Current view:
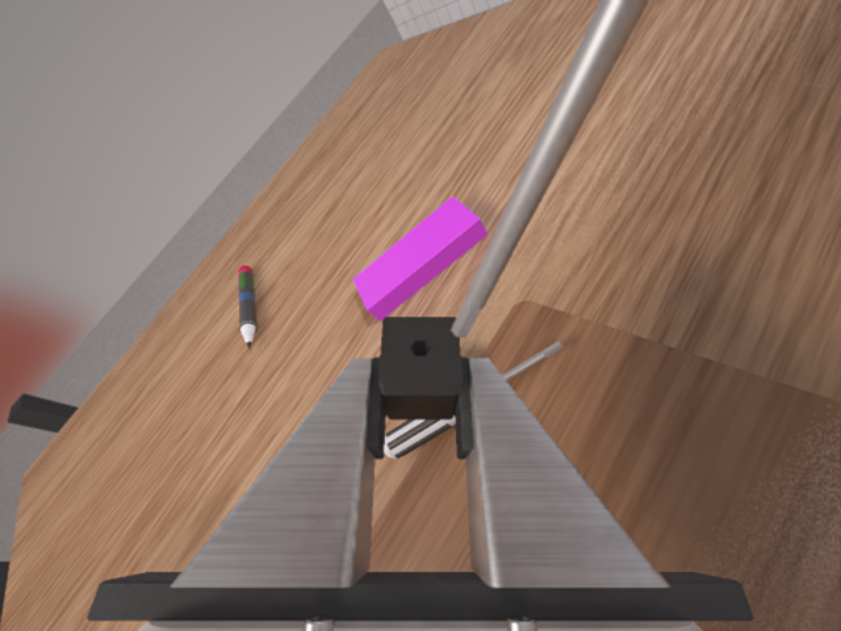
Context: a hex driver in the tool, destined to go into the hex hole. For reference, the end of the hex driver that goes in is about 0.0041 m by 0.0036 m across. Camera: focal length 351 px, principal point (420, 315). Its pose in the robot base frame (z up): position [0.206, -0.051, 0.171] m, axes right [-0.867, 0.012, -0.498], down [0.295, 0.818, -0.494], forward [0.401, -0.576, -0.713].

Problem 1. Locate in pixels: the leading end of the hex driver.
(459, 331)

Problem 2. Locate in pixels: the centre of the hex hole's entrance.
(420, 348)

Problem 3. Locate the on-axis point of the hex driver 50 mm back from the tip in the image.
(594, 61)

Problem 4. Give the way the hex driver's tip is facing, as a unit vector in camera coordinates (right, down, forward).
[-0.20, 0.60, 0.77]

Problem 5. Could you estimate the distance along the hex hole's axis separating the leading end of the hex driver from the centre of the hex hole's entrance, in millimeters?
7.5 mm

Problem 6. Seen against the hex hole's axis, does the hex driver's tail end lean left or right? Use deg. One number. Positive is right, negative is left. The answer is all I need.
11

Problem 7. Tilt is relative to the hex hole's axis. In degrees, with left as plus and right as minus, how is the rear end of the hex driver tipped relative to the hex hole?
-11°

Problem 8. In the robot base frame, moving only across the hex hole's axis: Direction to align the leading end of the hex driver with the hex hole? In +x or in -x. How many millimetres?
+x, 7.4 mm

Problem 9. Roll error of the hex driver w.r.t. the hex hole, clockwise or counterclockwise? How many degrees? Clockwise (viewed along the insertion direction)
Counterclockwise, 4 degrees

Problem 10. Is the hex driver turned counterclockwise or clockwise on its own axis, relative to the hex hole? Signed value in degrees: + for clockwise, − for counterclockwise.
-4

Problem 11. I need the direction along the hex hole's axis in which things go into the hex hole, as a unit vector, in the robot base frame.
[0.50, 0.00, -0.87]

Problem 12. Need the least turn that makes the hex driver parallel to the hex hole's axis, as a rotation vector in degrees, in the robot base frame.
[-2, 11, -1]

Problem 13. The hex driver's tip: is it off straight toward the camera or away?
Toward, by 4°.

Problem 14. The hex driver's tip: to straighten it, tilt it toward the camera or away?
Away, by 4°.
